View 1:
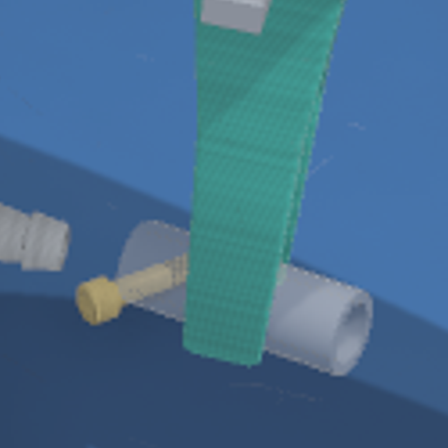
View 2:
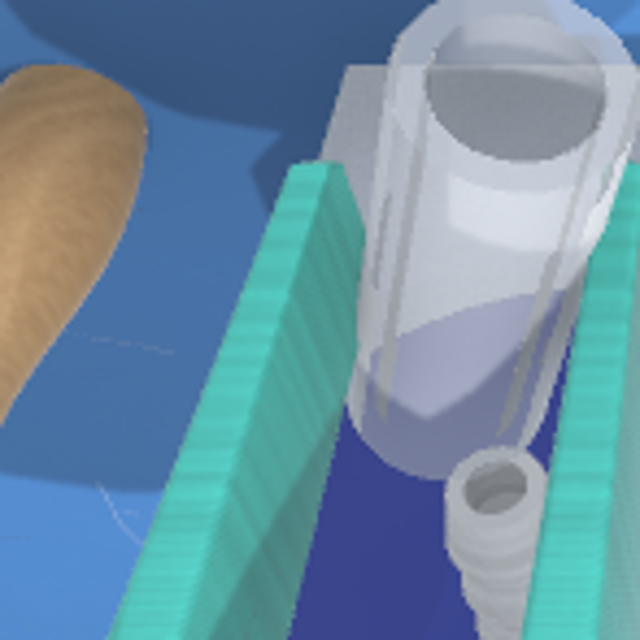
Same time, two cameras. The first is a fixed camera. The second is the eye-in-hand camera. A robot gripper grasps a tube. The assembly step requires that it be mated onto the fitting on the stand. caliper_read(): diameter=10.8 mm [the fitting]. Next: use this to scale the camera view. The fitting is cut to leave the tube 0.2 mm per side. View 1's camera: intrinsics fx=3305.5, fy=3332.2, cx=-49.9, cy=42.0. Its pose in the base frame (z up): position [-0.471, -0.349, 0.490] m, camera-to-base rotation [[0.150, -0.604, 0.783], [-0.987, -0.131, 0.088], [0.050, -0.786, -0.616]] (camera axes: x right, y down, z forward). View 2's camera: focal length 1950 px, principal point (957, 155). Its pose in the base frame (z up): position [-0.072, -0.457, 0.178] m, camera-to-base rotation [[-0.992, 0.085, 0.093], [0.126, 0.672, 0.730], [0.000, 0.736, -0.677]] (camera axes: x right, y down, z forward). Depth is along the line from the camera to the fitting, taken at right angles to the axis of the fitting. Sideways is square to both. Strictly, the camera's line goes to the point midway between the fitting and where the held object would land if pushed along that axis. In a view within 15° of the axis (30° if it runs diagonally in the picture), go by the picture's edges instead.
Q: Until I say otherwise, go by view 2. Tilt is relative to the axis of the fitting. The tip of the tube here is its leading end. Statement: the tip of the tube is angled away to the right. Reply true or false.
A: false
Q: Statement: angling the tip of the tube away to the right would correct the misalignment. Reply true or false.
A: true
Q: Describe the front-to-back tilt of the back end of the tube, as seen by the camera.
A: Leaning toward the camera
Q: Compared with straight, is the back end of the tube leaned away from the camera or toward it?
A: Toward the camera
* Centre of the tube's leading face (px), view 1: (138, 260)
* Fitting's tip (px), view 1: (64, 248)
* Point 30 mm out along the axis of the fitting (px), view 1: (224, 284)
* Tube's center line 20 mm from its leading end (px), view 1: (233, 292)
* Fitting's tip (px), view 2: (495, 487)
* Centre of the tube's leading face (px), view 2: (448, 392)
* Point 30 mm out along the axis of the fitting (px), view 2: (424, 265)
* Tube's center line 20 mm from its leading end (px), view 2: (475, 272)
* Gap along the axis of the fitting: 13.6 mm
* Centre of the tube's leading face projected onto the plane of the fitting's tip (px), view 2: (478, 485)
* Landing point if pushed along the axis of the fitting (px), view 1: (66, 243)
